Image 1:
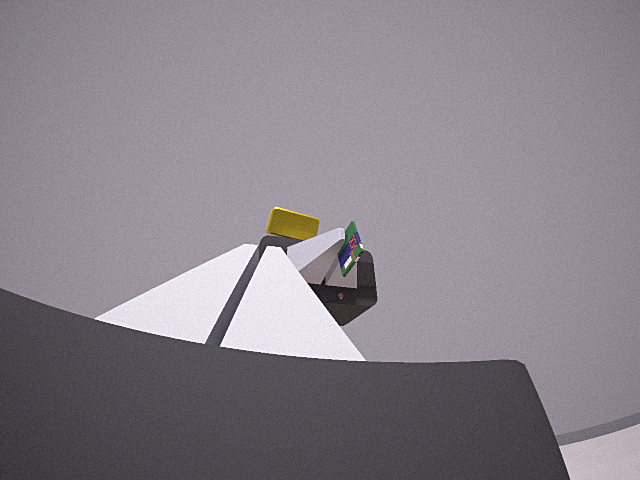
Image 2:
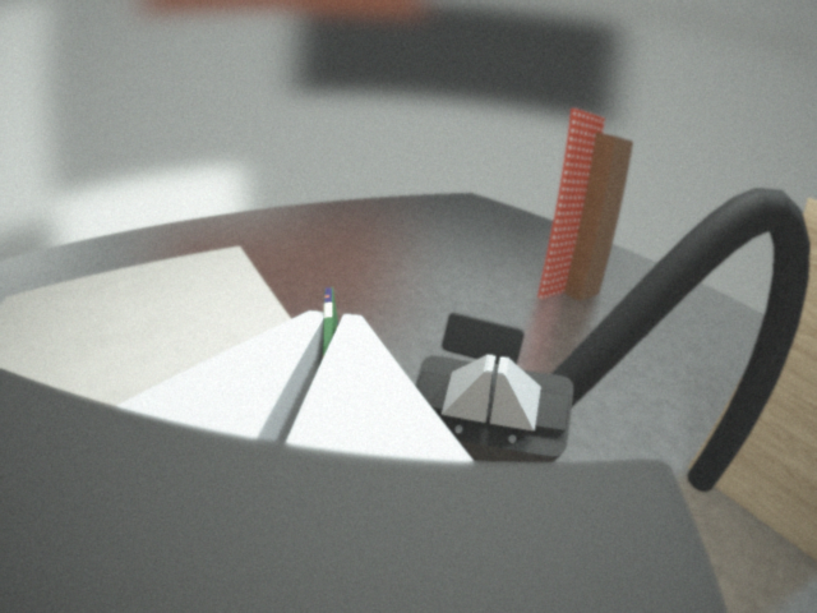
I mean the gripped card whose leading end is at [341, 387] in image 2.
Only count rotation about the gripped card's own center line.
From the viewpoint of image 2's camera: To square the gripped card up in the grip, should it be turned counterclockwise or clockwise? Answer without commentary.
clockwise
